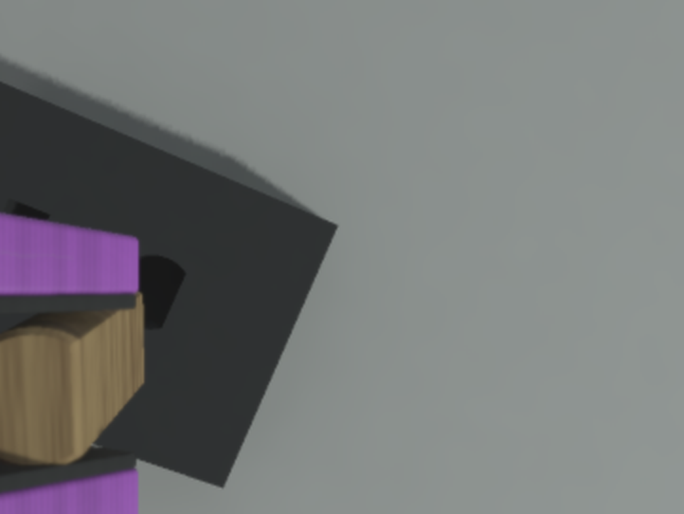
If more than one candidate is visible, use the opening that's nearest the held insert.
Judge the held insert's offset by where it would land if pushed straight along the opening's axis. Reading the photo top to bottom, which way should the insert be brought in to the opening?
Toward the top
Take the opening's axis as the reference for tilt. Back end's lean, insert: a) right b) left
b
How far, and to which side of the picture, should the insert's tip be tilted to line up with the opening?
2.4° to the left
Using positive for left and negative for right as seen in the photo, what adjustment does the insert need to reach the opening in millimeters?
+4.7 mm
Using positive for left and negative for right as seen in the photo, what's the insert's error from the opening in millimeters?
-4.7 mm
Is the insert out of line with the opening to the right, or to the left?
right
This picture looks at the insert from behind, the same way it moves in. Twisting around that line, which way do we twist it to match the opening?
Clockwise.
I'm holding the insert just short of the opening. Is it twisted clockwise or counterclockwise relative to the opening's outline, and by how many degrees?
Counterclockwise, 23.1 degrees.
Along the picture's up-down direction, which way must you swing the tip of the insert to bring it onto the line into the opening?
Downward
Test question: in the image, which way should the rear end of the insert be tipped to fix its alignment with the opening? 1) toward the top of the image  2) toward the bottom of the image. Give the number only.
1
